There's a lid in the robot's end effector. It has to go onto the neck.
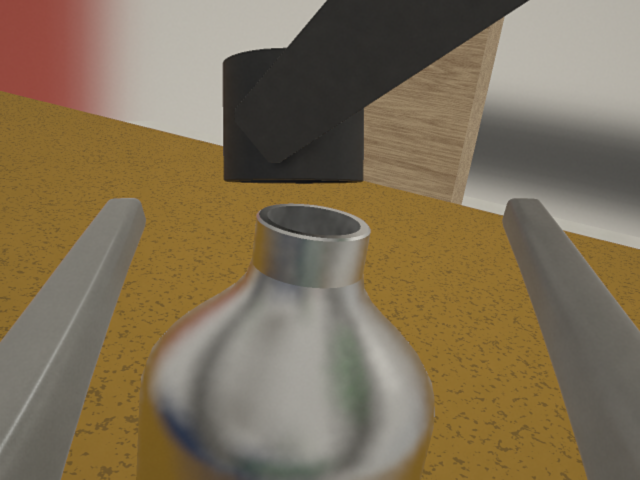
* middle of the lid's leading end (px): [294, 181]
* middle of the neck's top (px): [314, 219]
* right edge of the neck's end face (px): [368, 227]
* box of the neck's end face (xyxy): [259, 203, 368, 238]
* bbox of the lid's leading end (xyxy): [224, 179, 363, 183]
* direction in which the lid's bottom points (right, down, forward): [0.00, 1.00, 0.07]
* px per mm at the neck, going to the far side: 1.2
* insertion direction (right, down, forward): [-0.14, 0.94, 0.31]
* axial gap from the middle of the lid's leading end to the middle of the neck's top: 7.0 mm
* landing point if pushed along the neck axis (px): [290, 210]
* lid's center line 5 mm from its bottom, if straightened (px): [296, 160]
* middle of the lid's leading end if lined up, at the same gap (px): [318, 190]
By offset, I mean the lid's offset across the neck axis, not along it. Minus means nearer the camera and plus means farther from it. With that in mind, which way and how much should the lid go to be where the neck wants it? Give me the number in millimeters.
-4.9 mm
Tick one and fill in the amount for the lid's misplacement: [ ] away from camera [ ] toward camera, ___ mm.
Away from camera, 4.9 mm
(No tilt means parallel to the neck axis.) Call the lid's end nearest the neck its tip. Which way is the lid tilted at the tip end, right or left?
Right
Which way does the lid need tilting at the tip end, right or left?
Left
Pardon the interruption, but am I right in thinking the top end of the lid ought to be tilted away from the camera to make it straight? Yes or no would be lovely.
No
